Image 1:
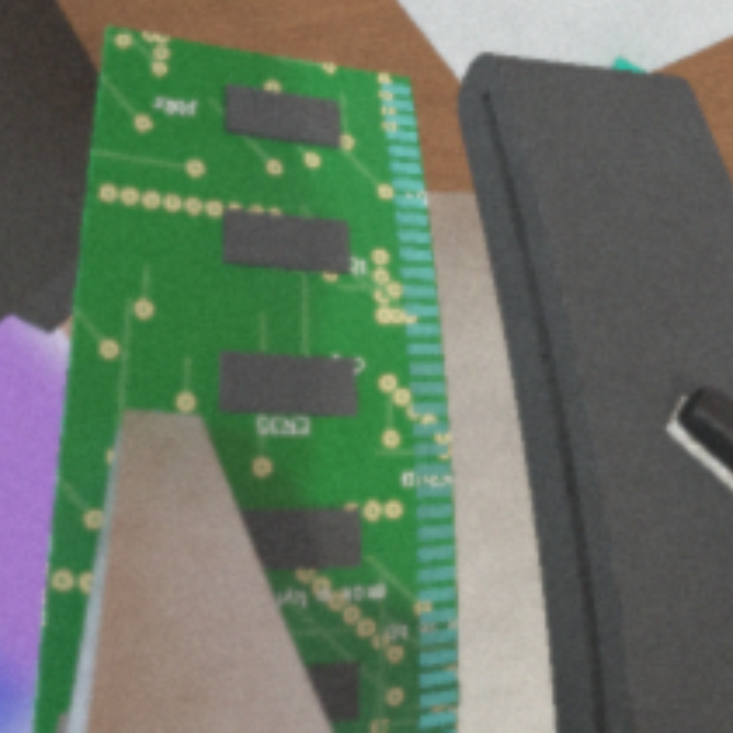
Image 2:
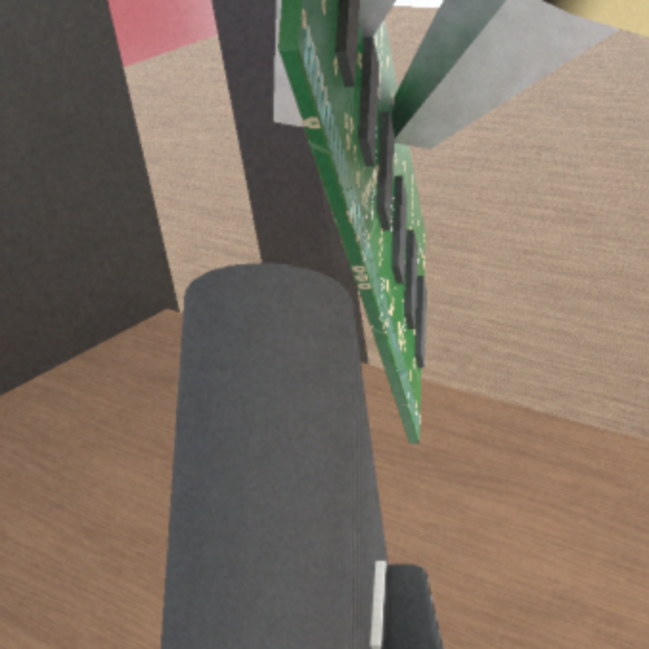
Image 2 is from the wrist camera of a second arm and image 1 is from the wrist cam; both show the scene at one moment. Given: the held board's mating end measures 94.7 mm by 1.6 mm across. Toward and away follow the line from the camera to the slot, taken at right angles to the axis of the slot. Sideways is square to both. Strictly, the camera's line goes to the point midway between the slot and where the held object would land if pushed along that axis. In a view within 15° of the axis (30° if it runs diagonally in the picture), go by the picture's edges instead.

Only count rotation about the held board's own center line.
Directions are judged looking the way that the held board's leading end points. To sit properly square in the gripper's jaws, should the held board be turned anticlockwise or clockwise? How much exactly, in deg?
Anticlockwise, 26°
